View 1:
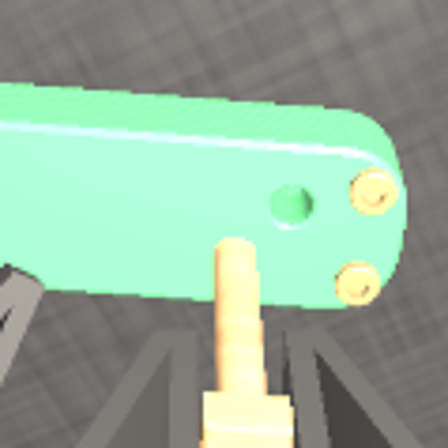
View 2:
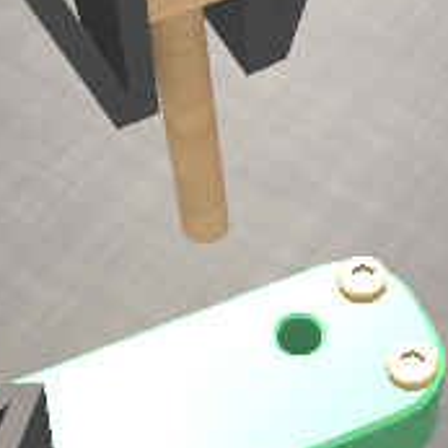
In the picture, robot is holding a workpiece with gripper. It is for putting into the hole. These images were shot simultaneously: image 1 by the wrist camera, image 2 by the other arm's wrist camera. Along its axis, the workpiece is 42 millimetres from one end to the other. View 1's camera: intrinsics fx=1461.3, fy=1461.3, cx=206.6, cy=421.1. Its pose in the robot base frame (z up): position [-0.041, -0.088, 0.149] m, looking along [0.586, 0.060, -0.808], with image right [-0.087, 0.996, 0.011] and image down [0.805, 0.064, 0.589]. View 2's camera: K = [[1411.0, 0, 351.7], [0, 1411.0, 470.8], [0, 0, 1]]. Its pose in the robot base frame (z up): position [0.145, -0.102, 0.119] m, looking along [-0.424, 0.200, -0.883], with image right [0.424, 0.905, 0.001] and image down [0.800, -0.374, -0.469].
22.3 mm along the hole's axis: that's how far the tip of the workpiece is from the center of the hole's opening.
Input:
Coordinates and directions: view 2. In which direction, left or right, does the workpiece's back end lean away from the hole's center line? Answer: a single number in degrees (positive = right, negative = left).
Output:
0

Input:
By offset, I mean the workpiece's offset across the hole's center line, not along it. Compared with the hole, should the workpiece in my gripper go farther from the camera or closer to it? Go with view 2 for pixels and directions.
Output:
It should go closer to the camera.

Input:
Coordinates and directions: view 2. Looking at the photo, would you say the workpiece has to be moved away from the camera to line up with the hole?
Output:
No
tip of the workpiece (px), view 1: (234, 256)
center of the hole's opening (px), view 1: (291, 208)
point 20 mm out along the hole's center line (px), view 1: (300, 282)
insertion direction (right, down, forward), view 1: [-0.01, -0.59, 0.81]
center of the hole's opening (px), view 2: (299, 334)
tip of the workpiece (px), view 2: (205, 224)
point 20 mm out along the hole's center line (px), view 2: (293, 237)
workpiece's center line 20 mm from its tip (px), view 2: (187, 100)
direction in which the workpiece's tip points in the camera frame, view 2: [0.00, 0.47, 0.88]
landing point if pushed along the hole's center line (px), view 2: (221, 333)
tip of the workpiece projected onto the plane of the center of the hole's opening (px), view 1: (229, 174)
